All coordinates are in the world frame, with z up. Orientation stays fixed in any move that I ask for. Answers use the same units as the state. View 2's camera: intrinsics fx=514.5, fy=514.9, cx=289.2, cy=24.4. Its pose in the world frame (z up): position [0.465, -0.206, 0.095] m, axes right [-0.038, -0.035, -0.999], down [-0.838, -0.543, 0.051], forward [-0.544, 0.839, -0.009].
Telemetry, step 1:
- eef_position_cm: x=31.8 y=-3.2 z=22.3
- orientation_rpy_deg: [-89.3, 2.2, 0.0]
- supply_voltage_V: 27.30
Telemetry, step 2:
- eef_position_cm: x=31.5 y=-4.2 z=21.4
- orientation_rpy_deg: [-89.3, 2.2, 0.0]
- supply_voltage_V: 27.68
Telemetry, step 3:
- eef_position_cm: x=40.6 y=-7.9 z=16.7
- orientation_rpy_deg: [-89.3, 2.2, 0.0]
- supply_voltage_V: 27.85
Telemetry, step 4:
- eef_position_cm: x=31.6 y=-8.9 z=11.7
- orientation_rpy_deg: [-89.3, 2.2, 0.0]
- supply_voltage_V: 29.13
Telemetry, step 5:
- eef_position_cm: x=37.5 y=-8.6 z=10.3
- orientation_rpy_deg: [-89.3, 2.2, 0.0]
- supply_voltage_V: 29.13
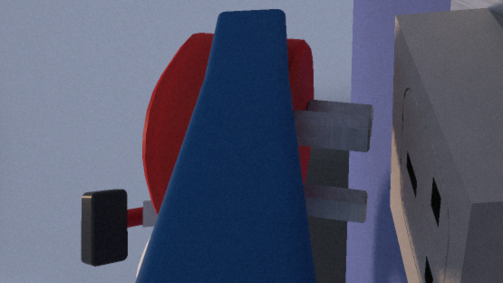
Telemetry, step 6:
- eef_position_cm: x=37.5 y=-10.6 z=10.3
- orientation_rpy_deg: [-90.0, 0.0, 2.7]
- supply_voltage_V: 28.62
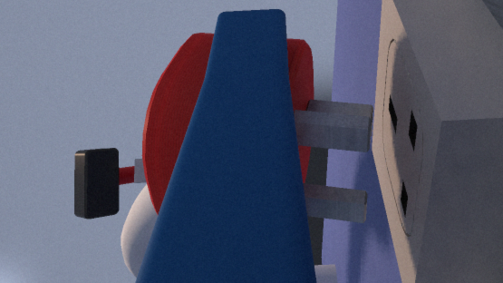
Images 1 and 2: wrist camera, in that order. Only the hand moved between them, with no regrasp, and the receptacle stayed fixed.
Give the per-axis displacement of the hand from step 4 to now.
x=5.9 y=-1.7 z=-1.4

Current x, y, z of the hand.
x=37.5 y=-10.6 z=10.3

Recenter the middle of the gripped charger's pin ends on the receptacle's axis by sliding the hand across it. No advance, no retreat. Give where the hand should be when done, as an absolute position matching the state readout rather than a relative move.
x=37.5 y=-10.4 z=10.3
